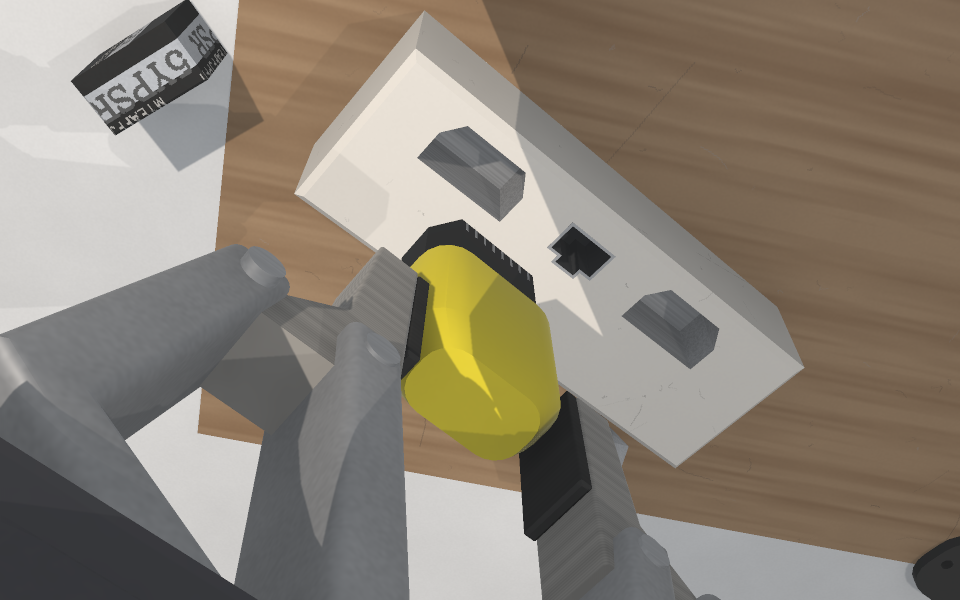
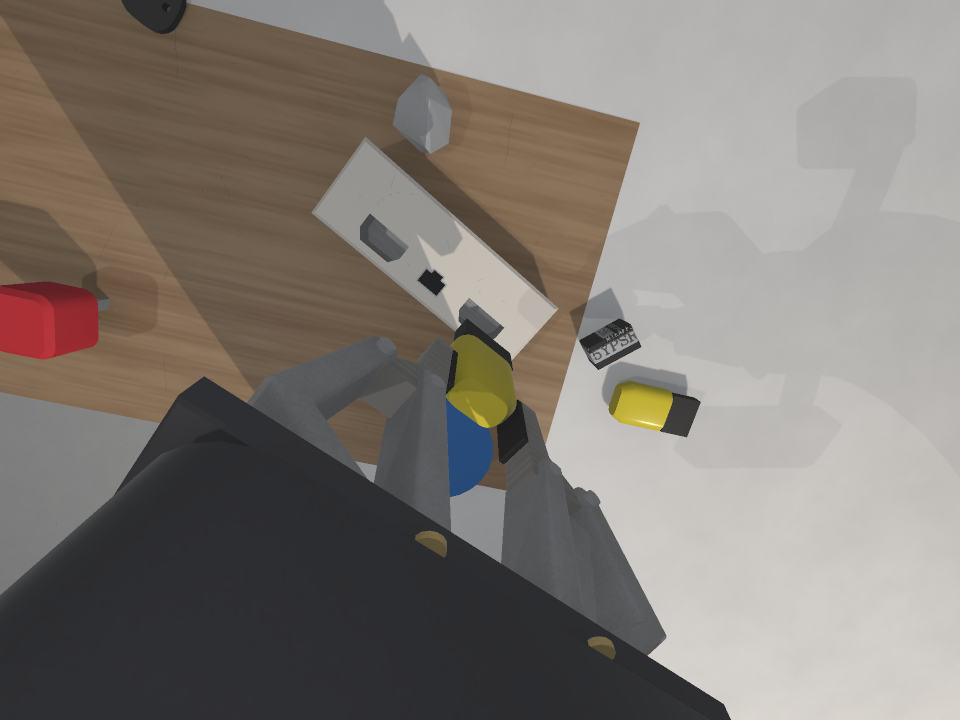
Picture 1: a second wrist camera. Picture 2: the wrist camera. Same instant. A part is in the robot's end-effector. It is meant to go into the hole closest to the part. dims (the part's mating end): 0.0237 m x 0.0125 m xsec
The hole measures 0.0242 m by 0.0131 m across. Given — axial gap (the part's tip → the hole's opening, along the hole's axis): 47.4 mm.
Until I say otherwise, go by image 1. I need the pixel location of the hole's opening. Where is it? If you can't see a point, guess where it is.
(477, 170)

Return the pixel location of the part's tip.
(475, 272)

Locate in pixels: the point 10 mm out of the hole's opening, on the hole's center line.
(477, 189)

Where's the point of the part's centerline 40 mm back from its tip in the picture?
(473, 377)

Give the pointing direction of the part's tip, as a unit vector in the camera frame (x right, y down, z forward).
[0.00, -0.40, 0.92]

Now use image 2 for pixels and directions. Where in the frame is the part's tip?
(479, 346)

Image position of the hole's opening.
(478, 322)

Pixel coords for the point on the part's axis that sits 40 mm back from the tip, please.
(478, 391)

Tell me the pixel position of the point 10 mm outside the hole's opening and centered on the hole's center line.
(478, 325)

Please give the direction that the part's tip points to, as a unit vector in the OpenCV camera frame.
[0.00, -0.40, 0.92]

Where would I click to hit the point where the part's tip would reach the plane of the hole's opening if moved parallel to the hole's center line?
(478, 325)

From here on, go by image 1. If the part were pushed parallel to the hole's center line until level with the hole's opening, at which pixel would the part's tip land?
(479, 163)

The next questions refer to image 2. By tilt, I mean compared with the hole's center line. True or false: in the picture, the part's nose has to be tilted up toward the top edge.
False

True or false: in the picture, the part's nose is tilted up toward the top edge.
True

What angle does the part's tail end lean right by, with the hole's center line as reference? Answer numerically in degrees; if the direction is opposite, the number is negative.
-1

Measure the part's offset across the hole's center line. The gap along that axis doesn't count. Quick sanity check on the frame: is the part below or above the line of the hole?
Below

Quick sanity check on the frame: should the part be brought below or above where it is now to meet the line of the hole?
Above
